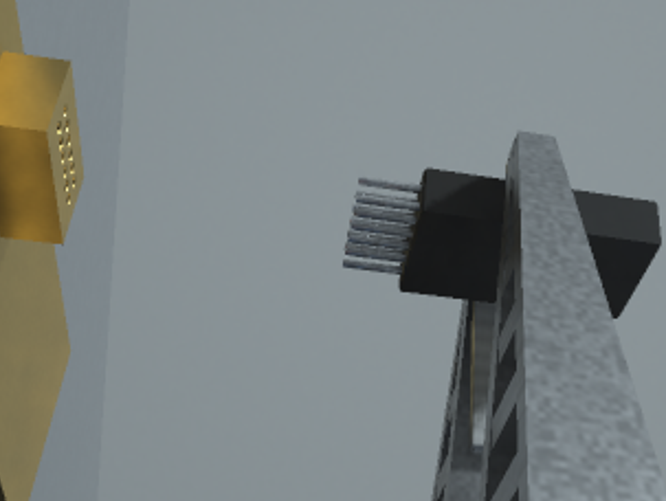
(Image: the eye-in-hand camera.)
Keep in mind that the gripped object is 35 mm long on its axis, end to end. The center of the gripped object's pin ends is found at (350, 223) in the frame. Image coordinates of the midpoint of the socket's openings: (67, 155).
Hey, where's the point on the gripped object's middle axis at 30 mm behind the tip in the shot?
(601, 257)
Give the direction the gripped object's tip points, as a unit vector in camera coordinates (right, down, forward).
[-0.97, -0.15, -0.17]
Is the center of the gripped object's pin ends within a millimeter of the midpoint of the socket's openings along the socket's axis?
no
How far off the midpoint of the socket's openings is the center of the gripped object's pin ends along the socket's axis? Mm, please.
32.3 mm
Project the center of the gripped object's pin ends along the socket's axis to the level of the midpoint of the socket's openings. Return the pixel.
(55, 186)
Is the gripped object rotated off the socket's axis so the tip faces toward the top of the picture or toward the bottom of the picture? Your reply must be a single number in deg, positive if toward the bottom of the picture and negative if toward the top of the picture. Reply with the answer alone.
-1
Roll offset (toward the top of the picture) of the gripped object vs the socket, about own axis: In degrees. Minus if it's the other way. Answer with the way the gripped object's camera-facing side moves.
0
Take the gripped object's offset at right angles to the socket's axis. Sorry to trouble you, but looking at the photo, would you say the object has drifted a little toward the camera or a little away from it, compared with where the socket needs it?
toward
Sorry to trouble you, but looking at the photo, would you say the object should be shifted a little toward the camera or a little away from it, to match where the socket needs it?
away
